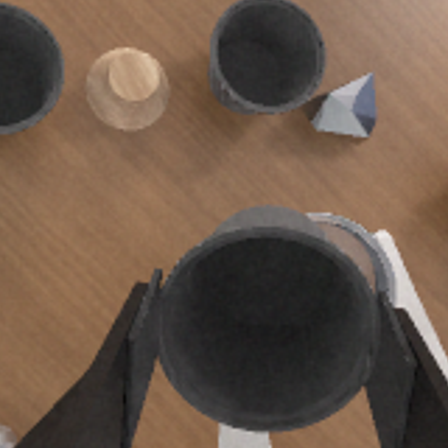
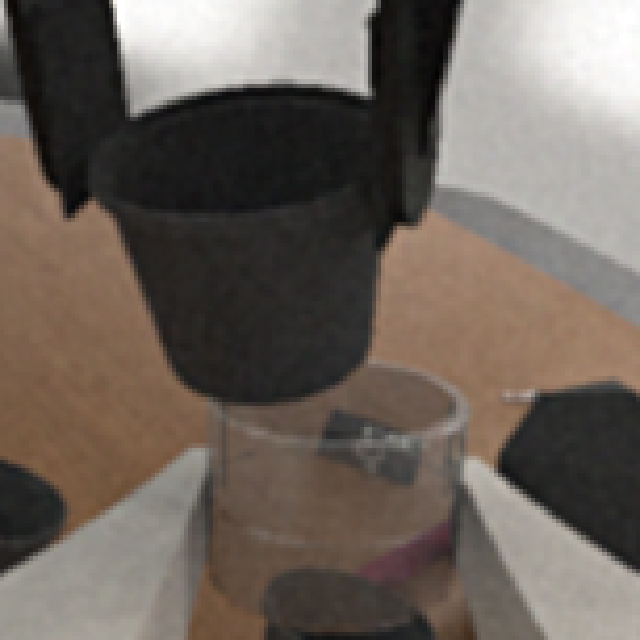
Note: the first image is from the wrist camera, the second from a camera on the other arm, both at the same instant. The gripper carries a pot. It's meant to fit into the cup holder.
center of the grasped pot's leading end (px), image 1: (269, 268)
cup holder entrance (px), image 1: (318, 291)
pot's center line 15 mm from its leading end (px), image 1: (267, 299)
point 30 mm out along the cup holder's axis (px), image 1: (336, 307)
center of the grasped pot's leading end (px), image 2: (269, 342)
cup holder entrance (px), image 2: (339, 396)
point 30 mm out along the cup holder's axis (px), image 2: (350, 164)
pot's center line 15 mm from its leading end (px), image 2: (257, 245)
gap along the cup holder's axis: 5 mm
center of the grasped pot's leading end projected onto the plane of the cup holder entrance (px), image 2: (269, 375)
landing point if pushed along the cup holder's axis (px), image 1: (268, 267)

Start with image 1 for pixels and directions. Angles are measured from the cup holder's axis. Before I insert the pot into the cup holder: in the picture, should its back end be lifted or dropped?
Lifted

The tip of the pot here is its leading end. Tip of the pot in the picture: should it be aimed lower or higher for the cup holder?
lower

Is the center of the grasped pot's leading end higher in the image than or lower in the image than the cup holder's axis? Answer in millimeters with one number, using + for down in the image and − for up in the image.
-5

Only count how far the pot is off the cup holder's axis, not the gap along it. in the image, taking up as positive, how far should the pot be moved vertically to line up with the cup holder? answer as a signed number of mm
-5 mm

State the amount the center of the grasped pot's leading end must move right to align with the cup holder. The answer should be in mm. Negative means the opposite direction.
11

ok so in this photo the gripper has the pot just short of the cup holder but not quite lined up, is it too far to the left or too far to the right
too far to the left

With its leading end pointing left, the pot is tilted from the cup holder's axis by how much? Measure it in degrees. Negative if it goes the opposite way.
-3

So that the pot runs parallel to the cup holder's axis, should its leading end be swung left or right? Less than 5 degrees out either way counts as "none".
none

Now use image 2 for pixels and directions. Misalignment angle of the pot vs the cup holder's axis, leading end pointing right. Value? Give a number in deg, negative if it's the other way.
7

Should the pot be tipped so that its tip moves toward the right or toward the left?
Its tip should move toward the left.

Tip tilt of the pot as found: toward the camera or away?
As found, the tip is tilted 18° away from the camera.
